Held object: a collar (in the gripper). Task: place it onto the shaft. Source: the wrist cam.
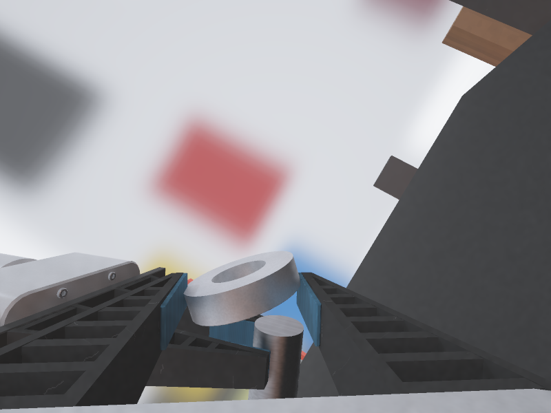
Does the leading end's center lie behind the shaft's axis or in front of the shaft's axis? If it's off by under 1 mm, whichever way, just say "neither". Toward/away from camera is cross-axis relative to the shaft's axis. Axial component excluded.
in front
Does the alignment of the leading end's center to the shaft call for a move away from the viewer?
yes
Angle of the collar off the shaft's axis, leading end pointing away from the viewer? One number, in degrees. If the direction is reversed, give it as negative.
1
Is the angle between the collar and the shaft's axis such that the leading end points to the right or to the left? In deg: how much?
22 degrees right
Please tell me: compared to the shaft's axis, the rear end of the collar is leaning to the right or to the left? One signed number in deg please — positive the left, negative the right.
22
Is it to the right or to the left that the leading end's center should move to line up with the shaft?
right
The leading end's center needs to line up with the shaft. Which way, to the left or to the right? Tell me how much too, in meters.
0.0154 m right
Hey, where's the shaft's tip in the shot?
(279, 325)
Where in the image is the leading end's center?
(247, 297)
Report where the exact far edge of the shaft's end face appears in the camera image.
(278, 315)
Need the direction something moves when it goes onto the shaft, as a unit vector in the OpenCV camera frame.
[-0.09, 0.99, 0.07]
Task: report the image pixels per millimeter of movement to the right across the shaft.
2.1
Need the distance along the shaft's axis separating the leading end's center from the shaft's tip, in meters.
0.0160
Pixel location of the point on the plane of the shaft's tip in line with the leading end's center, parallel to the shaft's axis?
(244, 333)
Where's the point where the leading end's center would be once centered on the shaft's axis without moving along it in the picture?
(282, 291)
